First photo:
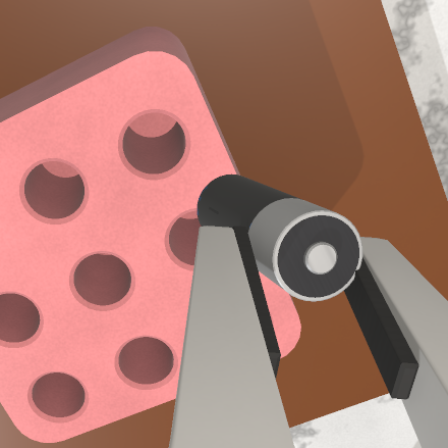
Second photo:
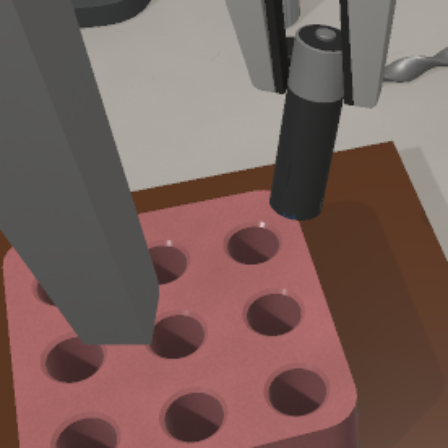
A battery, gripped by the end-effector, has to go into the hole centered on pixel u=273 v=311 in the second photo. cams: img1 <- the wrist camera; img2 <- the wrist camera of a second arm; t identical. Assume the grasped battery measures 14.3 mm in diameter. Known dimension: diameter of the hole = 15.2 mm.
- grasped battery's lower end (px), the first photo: (229,207)
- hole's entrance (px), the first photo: (199,240)
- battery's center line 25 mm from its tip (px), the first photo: (266,228)
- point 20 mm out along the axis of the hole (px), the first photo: (205,274)
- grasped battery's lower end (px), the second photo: (295,205)
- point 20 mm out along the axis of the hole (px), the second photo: (268,263)
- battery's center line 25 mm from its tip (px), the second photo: (309,126)
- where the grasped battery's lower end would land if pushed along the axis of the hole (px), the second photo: (300,265)
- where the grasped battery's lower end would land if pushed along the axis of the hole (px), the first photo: (218,171)

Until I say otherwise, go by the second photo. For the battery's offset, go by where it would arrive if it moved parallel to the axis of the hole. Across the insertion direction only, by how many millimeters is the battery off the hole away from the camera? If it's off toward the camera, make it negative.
+16 mm

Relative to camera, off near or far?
Far

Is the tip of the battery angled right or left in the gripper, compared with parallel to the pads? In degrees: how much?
8.1° left

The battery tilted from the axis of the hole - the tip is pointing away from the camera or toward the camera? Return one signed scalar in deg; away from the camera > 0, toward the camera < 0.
-8.6

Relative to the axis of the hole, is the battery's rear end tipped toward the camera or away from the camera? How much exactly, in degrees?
8.6° away

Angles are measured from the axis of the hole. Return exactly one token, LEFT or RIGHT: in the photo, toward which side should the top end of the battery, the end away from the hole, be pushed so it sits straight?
LEFT

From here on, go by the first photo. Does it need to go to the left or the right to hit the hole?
left

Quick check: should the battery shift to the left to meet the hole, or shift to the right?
It should shift to the left.

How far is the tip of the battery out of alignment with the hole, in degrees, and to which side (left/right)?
11.9 degrees, left

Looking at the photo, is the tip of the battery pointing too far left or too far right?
It's pointing too far left.
